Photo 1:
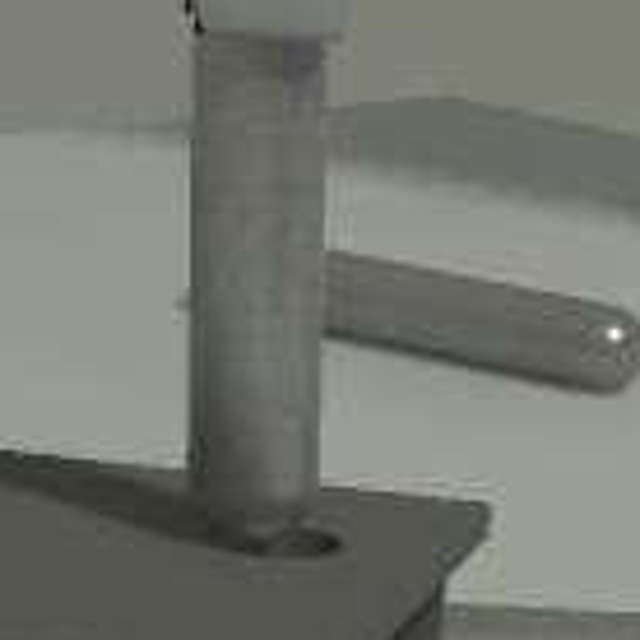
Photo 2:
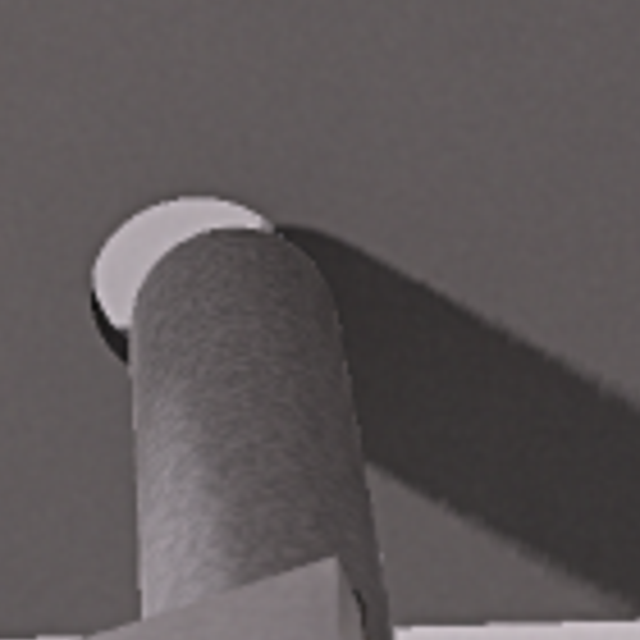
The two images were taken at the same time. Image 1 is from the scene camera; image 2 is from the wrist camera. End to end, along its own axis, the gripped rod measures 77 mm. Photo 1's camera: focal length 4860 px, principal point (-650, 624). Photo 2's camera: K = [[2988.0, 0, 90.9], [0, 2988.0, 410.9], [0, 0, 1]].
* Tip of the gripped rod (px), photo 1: (251, 538)
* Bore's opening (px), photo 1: (273, 541)
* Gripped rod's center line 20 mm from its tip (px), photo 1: (255, 336)
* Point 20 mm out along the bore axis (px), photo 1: (286, 339)
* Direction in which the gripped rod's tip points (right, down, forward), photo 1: [0.03, 0.97, 0.26]
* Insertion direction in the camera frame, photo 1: [-0.01, 0.96, 0.26]
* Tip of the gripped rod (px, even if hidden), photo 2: (229, 285)
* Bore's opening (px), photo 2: (197, 294)
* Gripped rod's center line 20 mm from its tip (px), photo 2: (246, 441)
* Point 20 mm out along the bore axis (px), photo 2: (198, 456)
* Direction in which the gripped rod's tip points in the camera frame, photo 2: [-0.01, -0.48, 0.88]
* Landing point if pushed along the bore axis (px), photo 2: (229, 283)
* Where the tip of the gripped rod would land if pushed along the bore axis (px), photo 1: (251, 540)

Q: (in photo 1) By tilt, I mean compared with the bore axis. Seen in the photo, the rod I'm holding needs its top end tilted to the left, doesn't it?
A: No
